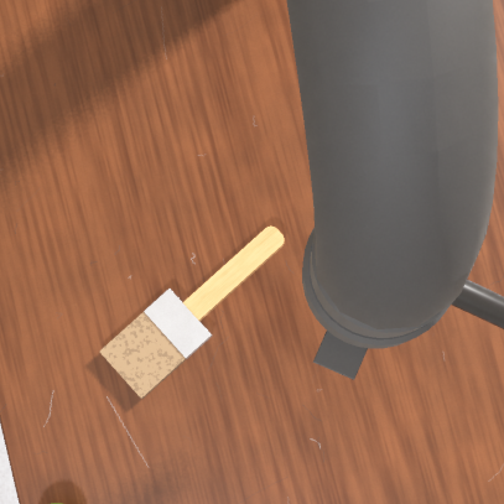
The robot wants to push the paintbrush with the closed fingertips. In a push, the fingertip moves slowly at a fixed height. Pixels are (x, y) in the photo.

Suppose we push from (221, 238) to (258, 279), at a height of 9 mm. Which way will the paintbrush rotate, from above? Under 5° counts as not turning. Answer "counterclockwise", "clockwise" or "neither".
clockwise
